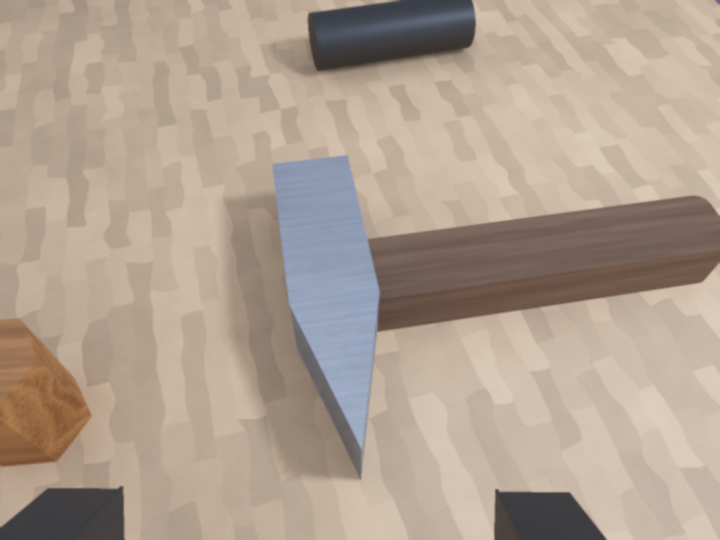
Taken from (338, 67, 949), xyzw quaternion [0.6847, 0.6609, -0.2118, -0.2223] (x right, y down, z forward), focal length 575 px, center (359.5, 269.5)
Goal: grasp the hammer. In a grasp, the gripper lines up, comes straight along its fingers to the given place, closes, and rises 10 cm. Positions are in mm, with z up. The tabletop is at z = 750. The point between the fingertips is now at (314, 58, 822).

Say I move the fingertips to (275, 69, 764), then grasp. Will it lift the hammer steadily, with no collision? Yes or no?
No

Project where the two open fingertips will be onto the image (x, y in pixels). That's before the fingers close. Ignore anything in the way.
(241, 443) and (471, 445)

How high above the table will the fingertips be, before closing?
14 mm

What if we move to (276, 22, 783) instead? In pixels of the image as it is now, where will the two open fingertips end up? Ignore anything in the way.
(72, 431) and (326, 433)

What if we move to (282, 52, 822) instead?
(127, 392) and (446, 394)

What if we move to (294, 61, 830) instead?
(147, 427) and (500, 430)

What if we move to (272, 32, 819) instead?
(57, 362) and (358, 364)
